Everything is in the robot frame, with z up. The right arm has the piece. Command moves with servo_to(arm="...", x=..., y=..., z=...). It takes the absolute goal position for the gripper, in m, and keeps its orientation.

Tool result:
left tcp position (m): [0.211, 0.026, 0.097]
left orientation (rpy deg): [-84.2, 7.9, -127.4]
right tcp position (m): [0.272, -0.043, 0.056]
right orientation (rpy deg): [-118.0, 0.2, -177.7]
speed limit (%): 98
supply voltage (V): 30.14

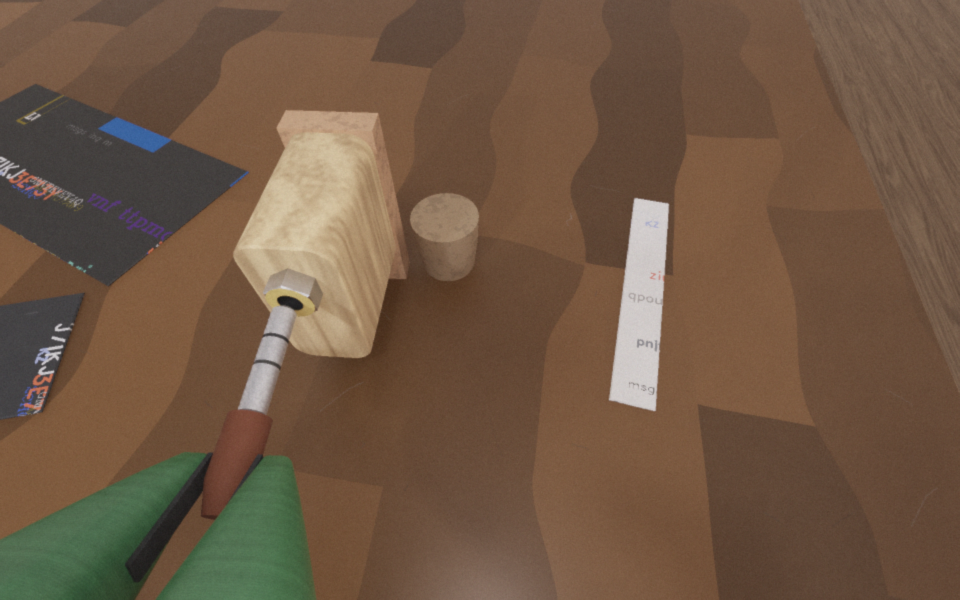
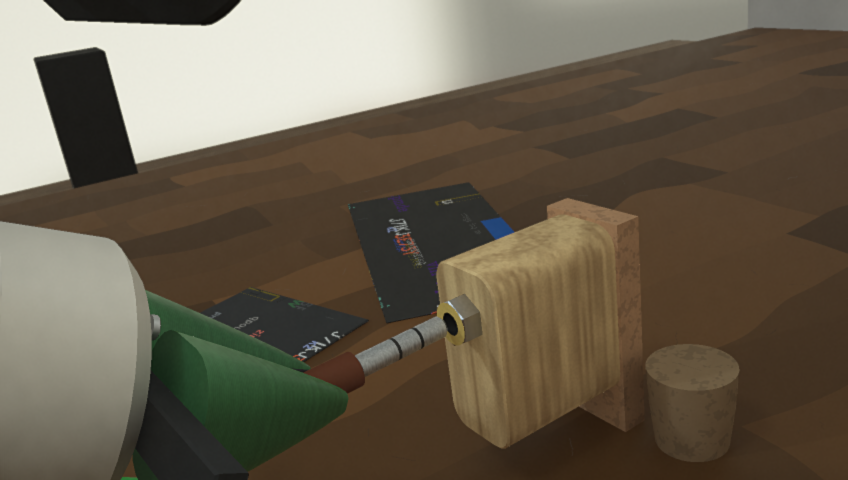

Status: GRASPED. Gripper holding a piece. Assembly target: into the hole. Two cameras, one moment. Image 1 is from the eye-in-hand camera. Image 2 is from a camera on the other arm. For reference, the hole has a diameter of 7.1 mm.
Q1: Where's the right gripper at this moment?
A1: [0.272, -0.043, 0.056]
